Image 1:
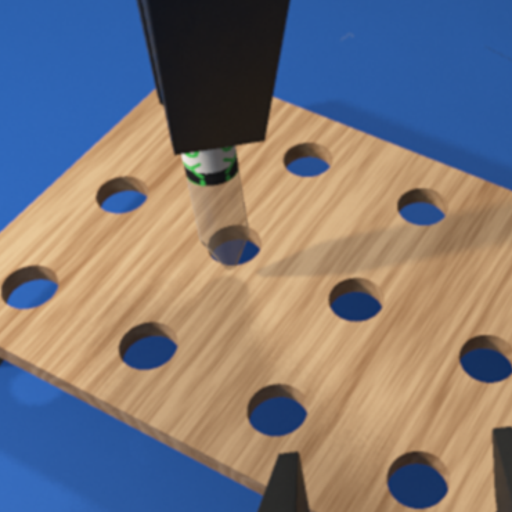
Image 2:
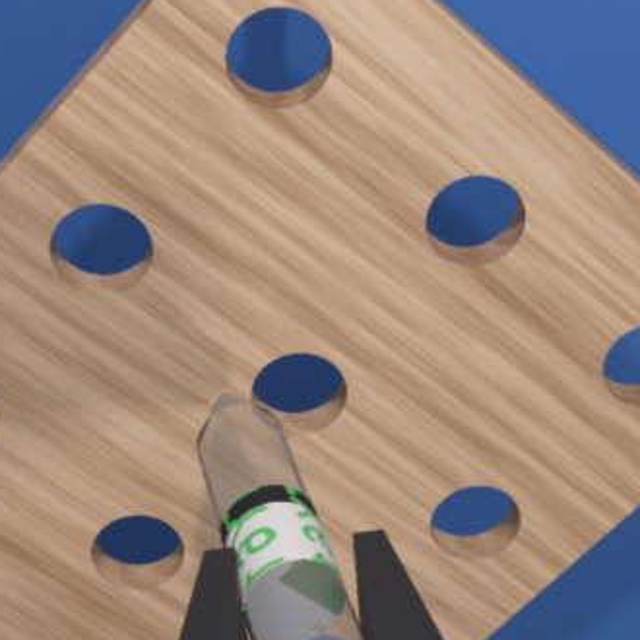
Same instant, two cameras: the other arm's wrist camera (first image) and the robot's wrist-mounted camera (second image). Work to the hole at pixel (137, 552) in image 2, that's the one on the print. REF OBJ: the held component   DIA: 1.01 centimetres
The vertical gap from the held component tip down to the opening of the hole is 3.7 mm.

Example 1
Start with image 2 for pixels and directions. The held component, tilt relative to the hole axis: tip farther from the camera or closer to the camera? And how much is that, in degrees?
Farther, 1°
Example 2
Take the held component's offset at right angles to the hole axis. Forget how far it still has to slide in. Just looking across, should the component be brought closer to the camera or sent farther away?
farther away
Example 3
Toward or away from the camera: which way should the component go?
Away from the camera
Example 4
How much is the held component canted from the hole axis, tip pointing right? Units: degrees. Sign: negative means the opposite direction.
-8
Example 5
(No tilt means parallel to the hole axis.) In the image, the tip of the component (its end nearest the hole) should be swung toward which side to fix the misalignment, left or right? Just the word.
right
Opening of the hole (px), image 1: (356, 299)
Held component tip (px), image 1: (230, 266)
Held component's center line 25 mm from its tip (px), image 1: (212, 171)
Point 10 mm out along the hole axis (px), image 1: (356, 269)
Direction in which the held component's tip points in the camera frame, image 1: [0.02, 0.74, 0.67]
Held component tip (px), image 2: (226, 401)
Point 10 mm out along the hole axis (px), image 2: (136, 604)
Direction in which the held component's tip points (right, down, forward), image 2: [-0.22, -0.42, 0.88]
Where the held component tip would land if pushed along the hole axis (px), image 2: (225, 384)
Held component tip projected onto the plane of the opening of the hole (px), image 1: (232, 277)
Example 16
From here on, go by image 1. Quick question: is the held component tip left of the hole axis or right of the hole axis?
Left
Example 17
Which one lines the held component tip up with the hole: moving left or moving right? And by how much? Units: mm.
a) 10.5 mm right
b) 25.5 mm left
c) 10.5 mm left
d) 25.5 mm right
d
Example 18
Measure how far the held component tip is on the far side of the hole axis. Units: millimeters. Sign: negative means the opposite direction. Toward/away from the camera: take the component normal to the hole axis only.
8.8
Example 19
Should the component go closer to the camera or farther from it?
Closer
